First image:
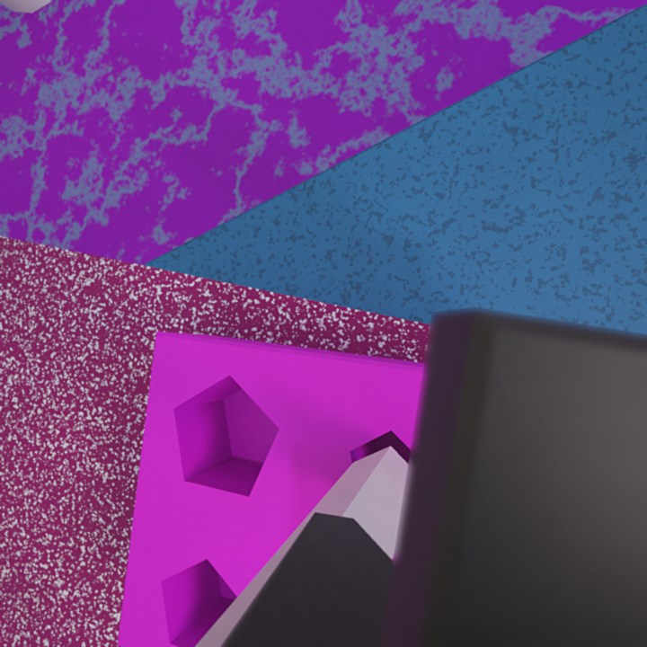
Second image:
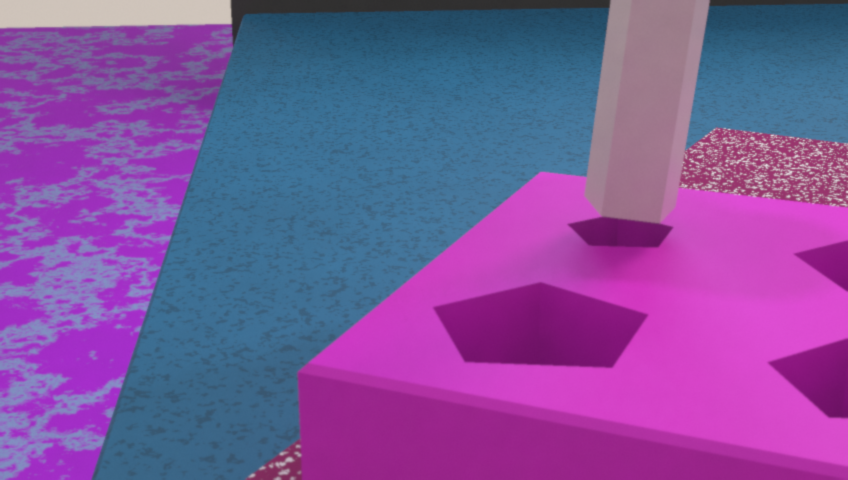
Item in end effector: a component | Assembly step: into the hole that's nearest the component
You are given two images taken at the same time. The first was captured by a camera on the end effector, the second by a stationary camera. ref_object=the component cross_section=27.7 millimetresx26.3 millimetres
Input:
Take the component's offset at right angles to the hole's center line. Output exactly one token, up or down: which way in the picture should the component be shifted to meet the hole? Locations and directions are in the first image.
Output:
up
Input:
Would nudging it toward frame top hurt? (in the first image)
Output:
No
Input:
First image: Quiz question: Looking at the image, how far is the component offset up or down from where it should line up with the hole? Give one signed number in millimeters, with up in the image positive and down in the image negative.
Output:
-2.1 mm
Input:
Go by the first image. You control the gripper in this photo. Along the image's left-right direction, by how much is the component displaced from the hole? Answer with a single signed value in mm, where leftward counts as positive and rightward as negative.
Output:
-1.1 mm
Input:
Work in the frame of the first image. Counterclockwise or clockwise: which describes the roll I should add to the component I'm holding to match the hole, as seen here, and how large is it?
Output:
Counterclockwise, 2°.
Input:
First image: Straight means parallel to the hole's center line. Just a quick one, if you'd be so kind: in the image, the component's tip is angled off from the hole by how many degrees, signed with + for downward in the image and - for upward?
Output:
-5°
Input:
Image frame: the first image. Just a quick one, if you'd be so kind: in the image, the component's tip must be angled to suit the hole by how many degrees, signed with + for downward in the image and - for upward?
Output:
+5°
